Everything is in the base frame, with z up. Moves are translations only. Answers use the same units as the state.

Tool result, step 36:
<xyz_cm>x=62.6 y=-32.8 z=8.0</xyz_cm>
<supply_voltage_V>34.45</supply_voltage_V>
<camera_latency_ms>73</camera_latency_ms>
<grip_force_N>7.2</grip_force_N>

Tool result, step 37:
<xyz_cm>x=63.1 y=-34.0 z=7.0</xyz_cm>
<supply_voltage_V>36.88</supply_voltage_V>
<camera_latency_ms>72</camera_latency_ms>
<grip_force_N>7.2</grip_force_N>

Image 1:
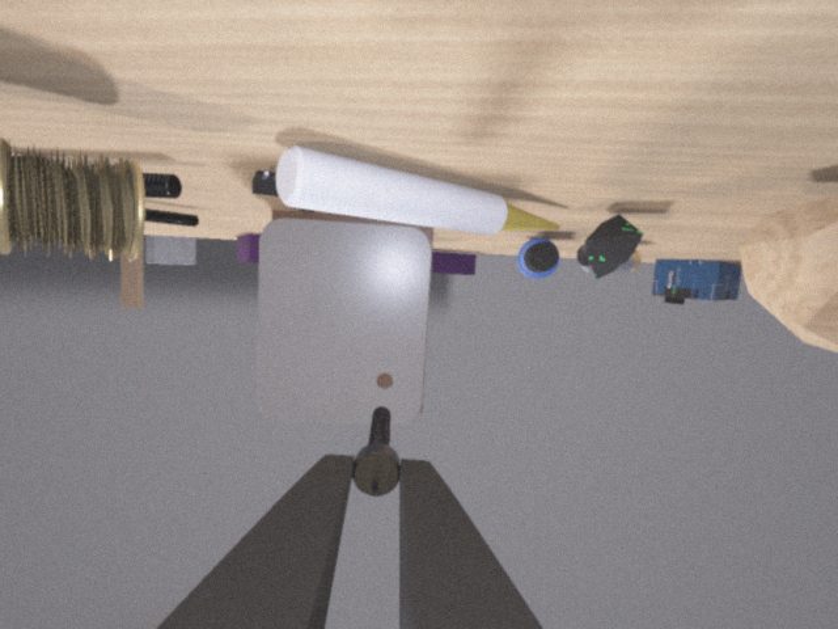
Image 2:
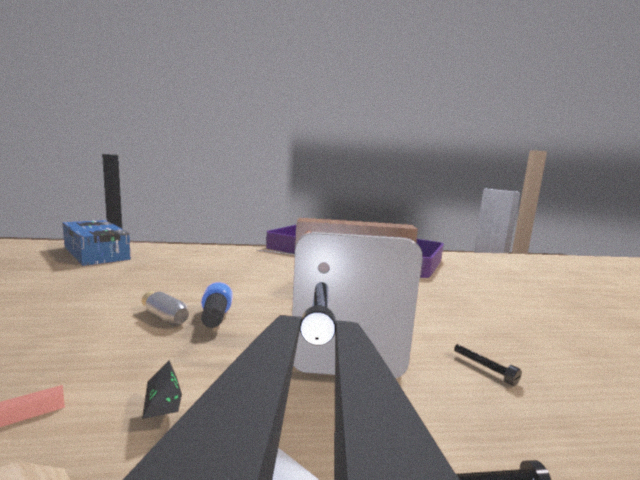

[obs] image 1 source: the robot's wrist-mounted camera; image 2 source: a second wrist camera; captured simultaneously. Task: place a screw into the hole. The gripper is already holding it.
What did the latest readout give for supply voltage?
36.88 V

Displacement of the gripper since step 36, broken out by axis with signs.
x=0.5 y=-1.2 z=-1.0

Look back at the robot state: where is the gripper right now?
x=63.1 y=-34.0 z=7.0
